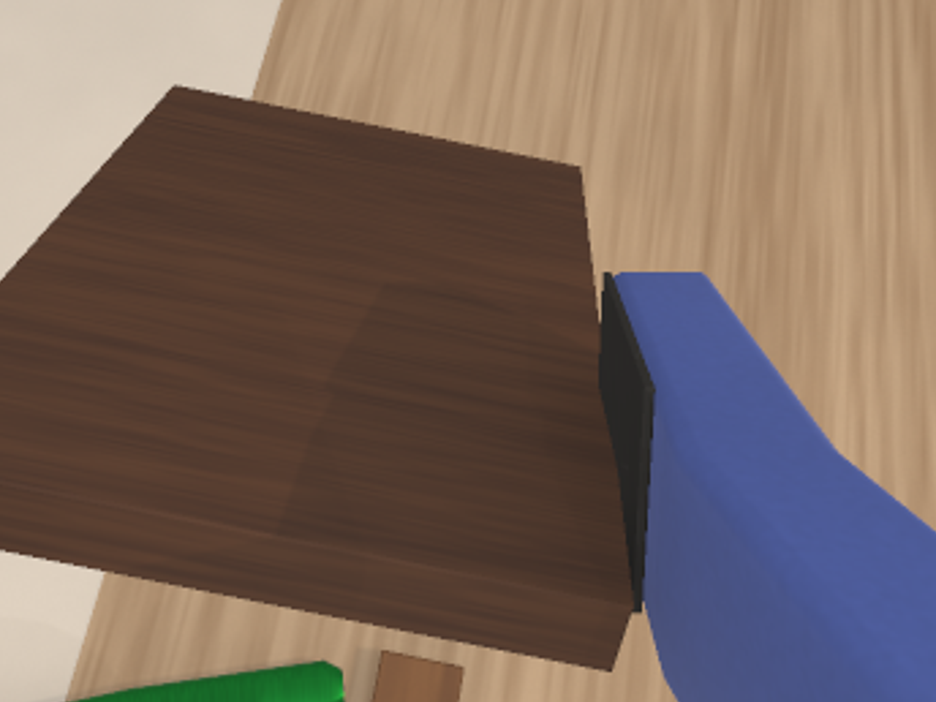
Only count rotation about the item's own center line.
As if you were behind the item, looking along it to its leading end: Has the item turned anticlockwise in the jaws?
no

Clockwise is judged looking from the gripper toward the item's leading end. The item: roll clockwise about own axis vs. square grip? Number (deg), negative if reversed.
+10.7

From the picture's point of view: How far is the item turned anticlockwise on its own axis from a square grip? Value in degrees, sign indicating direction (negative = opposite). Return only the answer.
-10.7
